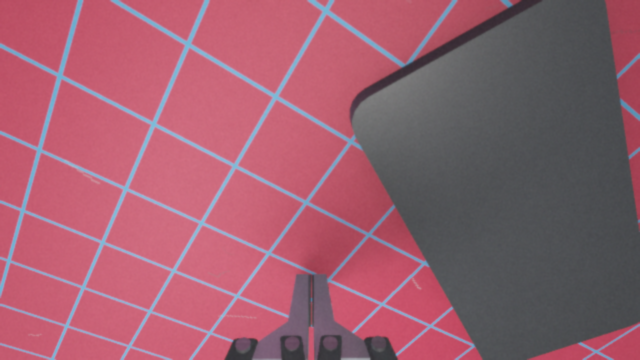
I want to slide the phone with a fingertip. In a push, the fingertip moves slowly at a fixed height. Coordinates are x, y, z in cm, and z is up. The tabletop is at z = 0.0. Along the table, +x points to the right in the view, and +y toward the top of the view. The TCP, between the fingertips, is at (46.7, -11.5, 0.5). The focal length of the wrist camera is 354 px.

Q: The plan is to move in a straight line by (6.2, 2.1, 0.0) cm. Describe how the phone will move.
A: It slides along with almost no turn.
